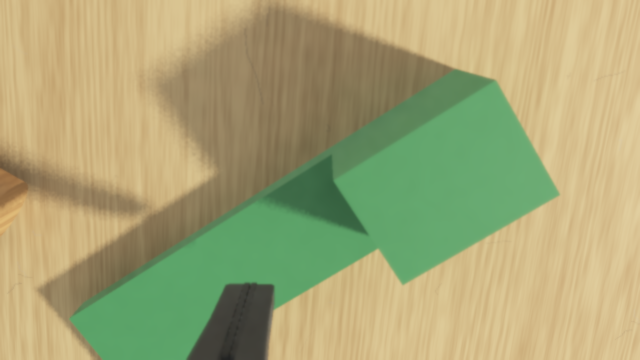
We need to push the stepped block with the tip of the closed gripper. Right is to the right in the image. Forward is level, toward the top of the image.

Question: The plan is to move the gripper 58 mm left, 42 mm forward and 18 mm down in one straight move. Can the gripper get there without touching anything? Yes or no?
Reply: Yes

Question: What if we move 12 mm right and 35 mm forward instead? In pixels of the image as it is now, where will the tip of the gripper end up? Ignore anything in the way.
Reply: (298, 154)
